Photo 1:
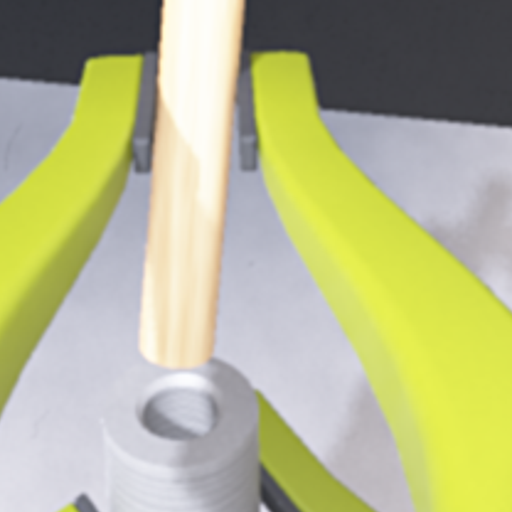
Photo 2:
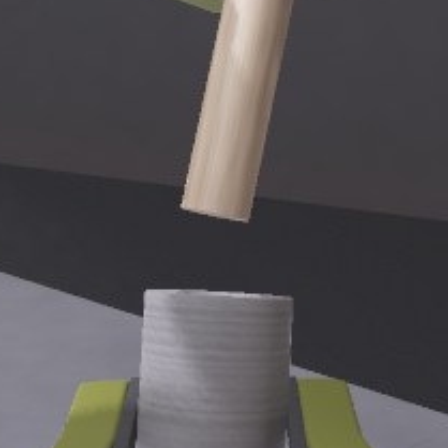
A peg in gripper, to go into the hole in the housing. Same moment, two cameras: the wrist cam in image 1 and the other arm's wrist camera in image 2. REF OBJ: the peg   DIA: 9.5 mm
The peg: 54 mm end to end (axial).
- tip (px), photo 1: (177, 345)
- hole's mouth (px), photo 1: (180, 406)
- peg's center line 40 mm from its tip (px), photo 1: (200, 44)
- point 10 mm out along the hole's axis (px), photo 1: (177, 341)
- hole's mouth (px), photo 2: (219, 294)
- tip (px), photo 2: (214, 214)
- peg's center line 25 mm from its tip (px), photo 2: (250, 40)
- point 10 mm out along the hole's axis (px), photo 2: (223, 222)
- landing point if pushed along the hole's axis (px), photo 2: (210, 294)
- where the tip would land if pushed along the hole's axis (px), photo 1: (180, 417)
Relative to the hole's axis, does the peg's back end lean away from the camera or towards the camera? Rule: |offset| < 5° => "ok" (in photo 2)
ok
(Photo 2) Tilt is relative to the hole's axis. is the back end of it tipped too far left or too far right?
right
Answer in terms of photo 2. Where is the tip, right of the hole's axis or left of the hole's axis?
left
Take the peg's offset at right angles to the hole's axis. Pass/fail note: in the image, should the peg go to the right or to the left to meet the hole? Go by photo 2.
To the right
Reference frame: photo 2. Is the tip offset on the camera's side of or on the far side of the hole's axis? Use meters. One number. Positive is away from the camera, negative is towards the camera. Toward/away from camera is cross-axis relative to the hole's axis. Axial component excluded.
-0.0016
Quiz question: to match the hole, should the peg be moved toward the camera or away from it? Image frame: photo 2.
Away from it
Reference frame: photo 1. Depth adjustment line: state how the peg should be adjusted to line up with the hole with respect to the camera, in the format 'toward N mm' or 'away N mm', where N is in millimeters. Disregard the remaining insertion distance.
away 2.0 mm
